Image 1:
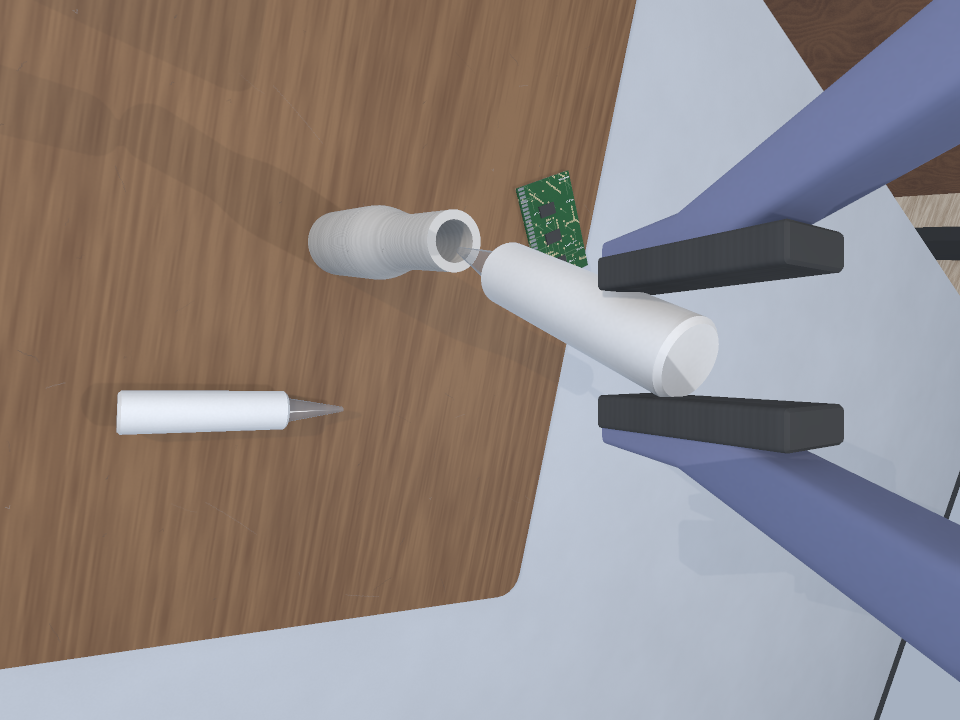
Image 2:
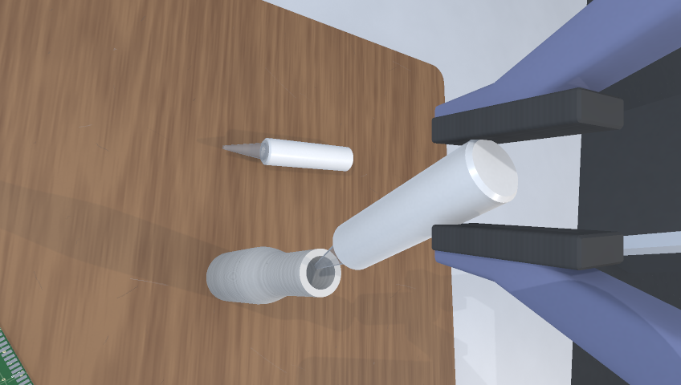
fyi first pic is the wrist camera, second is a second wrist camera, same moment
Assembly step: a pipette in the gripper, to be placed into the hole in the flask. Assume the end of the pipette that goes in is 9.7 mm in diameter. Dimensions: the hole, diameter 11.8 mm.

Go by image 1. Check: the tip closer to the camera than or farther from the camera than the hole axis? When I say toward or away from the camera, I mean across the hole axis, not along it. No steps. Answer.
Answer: Farther
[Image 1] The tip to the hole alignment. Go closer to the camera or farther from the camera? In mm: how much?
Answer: 1.3 mm closer
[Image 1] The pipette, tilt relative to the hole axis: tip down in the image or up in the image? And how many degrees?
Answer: 13° up
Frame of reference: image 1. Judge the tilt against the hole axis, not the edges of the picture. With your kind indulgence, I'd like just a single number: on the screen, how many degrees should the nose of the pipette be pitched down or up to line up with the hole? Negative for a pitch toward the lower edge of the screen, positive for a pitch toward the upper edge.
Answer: -13°
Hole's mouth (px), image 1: (454,241)
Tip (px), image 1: (459,250)
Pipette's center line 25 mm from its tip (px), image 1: (508,274)
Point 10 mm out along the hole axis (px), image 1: (473,240)
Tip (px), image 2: (316,266)
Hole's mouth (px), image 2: (320,272)
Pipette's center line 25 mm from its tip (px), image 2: (354,245)
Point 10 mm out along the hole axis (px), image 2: (335,272)
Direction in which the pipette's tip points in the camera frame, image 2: [-0.50, 0.38, 0.78]
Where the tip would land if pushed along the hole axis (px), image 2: (316,266)
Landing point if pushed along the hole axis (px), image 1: (458,250)
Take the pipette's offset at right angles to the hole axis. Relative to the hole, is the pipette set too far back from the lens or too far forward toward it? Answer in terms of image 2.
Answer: Too far forward toward the lens, 1.7 mm.
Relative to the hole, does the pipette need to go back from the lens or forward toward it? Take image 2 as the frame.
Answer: Back from the lens, 1.7 mm.
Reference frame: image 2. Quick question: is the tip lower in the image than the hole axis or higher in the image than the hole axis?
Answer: Higher
